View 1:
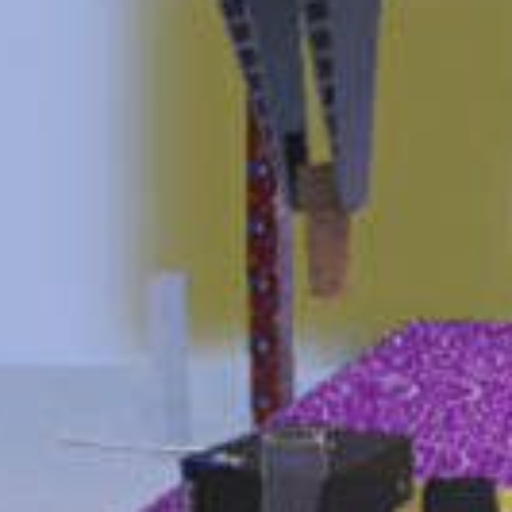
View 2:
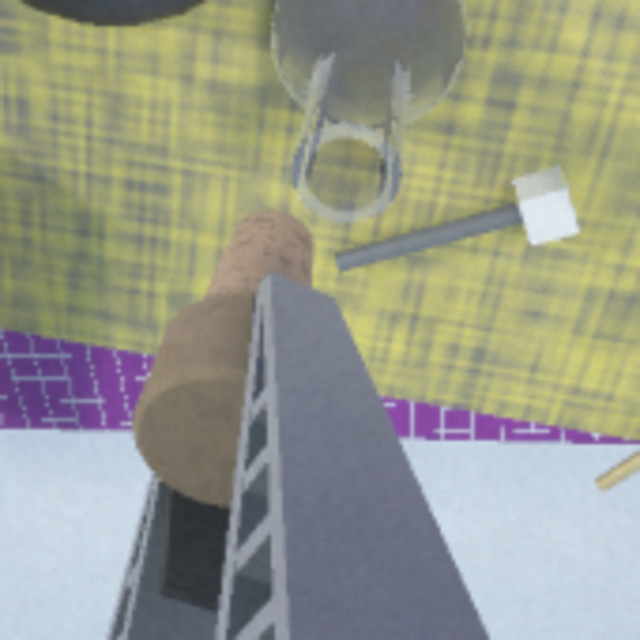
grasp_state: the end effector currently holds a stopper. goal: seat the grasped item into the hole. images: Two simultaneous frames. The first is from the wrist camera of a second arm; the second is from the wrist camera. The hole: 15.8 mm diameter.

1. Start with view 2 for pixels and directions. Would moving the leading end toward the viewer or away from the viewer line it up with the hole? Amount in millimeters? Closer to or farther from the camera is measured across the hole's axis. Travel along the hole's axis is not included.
9.6 mm away

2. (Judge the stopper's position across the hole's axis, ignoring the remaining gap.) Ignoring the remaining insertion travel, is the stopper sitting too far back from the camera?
No.

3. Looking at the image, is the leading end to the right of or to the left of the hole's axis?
left

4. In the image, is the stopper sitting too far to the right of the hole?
No
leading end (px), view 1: (328, 295)
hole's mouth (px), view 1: (292, 435)
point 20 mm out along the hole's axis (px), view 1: (290, 376)
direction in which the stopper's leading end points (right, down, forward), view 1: [0.00, 0.98, 0.21]
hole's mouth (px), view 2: (346, 175)
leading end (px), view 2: (272, 246)
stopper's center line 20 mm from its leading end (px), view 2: (252, 324)
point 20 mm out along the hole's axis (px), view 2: (337, 226)
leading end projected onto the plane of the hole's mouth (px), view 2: (306, 120)
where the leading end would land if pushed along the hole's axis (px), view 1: (331, 432)

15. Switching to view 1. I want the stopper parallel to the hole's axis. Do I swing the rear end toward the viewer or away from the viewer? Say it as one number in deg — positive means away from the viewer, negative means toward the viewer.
0
